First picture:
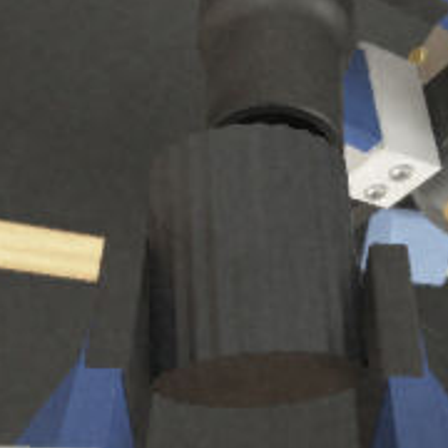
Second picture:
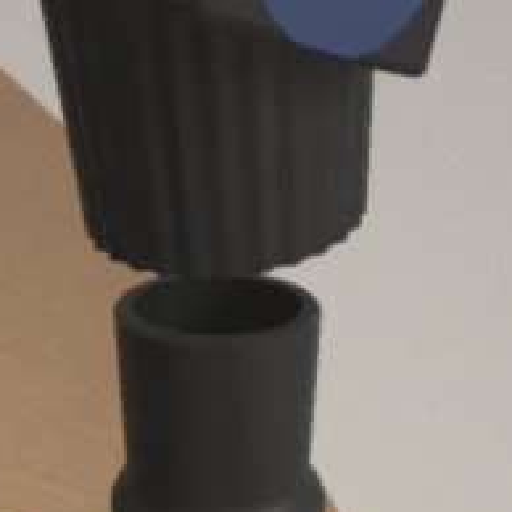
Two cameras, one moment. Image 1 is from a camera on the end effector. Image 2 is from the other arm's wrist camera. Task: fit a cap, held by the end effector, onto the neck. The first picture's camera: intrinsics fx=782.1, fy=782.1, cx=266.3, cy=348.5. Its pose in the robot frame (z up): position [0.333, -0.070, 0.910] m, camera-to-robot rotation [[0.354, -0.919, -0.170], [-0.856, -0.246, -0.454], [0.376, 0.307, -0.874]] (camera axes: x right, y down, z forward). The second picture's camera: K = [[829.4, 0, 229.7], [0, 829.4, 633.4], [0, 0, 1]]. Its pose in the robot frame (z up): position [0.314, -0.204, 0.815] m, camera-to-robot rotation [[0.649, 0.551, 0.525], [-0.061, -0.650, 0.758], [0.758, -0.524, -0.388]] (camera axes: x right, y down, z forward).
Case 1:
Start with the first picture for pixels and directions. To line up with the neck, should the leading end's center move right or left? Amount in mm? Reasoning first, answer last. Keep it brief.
Leading end at [247, 180], neck at [272, 154]
Gap along the axis ≈ 7.6 mm
Pushed straight on, it lands at [248, 138]
Its miss has a component of 24.6 px left
Scale that way ≈ 6.73 px/mm
Offset = 24.6 / 6.73 = 3.7 mm
Answer: Right, 3.7 mm
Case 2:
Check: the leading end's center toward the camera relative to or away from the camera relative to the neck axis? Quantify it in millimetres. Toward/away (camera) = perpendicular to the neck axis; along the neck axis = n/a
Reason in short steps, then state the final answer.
The first picture: leading end at [247, 180], neck at [272, 154]
The second picture: leading end at [225, 210], neck at [217, 302]
Let g be the gap along the axis, d the offset away from the first picture's camera, and s the offset to the right in the first picture
s ≈ -3.6 mm
In the first picture it looks 3.6 mm out along the axis: 0.76 g + 0.65 d + 0.01 s = 3.6
In the second picture it looks 8.8 mm out along the axis: 0.95 g - 0.17 d - 0.27 s = 8.8
Solving: g = 7.6 mm, d = -3.3 mm
Answer: Toward, 3.3 mm
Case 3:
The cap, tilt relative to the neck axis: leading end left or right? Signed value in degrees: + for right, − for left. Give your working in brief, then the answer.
Leading end at [247, 180]
20 mm back along its center line: [256, 312]
If it were straight, that would be at [242, 302]
The difference has a component of 14.1 px right
At about 7.53 px/mm, that's 14.1 / 7.53 = 1.9 mm
Its rear end leans asin(1.9 / 20) = 5° that way, so its leading end points left
Answer: -5
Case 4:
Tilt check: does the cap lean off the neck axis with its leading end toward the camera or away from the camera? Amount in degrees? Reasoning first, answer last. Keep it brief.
Leading end at [247, 180]
20 mm back along its center line: [256, 312]
If it were straight, that would be at [242, 302]
The difference has a component of 11.5 px away from the camera
At about 3.7 px/mm, that's 11.5 / 3.7 = 3.1 mm
Its rear end leans asin(3.1 / 20) = 9° that way, so its leading end points toward the camera
Answer: Toward, 9°
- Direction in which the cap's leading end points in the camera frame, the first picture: [-0.07, -0.95, 0.30]
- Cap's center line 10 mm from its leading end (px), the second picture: [217, 98]
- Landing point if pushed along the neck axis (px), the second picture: [225, 287]
